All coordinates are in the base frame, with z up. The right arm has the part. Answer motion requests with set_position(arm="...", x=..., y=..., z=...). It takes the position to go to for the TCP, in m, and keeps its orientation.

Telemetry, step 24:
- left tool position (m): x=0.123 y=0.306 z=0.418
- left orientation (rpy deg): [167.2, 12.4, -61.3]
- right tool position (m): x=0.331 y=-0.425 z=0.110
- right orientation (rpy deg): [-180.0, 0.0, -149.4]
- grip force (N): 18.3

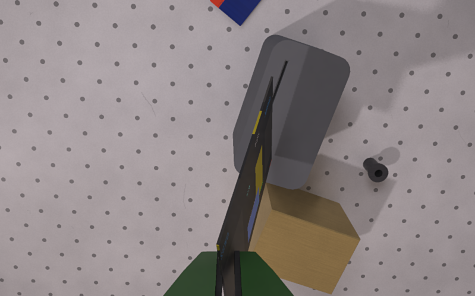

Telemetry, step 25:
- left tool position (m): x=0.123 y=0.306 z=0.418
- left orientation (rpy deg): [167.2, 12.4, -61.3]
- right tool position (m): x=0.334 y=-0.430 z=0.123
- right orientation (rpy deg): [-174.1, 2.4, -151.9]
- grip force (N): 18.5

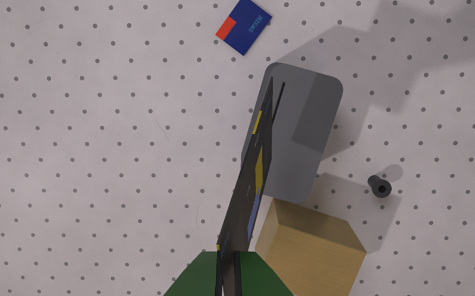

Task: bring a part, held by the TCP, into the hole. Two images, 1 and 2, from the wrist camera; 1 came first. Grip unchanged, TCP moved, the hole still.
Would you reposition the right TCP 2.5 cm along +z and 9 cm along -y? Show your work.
Now at x=0.334 y=-0.430 z=0.123
Move by x=0.000 y=-0.090 z=0.025
x: 0.334 + 0.000 = 0.334
y: -0.430 - 0.090 = -0.520
z: 0.123 + 0.025 = 0.148
Answer: set_position(arm="right", x=0.334, y=-0.520, z=0.148)
